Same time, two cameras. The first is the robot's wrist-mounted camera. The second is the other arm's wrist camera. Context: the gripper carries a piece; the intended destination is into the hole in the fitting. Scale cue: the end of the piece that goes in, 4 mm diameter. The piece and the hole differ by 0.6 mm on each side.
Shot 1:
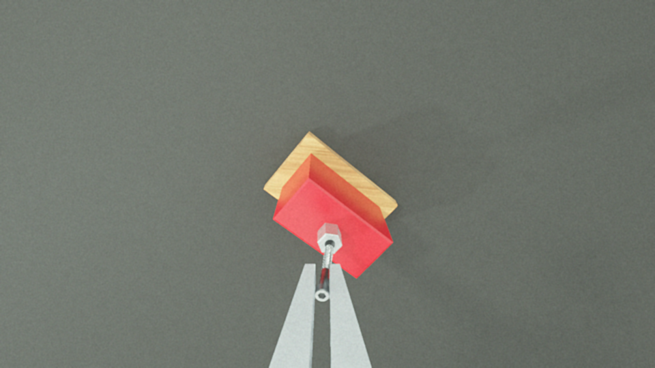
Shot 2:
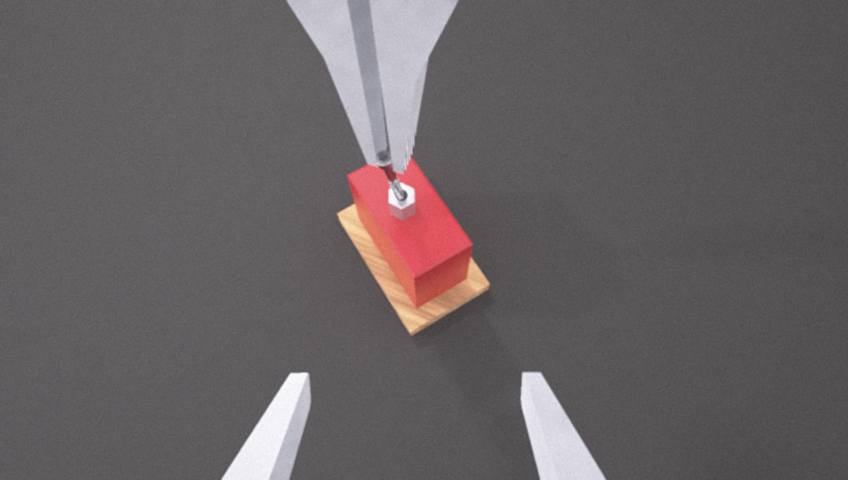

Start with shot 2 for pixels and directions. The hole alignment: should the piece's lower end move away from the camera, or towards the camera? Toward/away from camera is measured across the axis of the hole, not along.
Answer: away
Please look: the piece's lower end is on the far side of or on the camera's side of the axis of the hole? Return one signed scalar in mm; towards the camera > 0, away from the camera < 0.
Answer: 1
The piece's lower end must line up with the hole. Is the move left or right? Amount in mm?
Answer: 1 mm right
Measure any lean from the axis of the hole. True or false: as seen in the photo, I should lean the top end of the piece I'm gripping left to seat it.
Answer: False
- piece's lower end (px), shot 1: [329, 248]
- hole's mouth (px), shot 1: [329, 244]
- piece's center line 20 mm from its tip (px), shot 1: [325, 275]
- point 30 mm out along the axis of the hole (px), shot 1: [331, 282]
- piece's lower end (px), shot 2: [399, 195]
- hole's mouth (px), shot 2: [401, 195]
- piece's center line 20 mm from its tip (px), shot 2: [390, 173]
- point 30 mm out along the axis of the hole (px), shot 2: [397, 157]
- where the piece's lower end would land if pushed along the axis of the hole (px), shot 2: [399, 197]
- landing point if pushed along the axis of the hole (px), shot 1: [329, 246]
